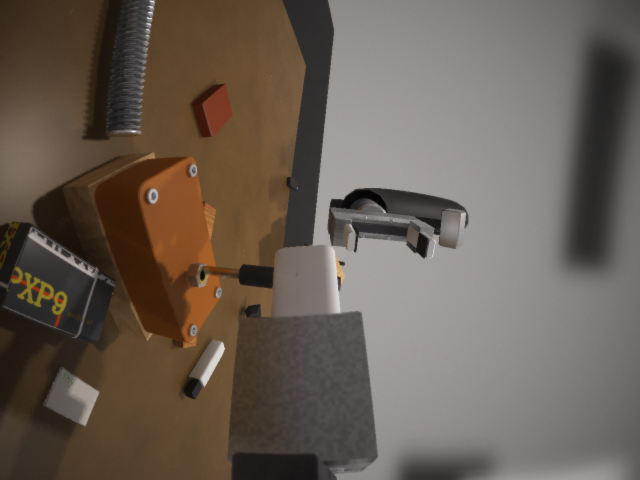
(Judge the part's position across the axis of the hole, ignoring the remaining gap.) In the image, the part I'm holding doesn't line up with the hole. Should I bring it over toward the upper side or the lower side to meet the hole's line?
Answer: lower
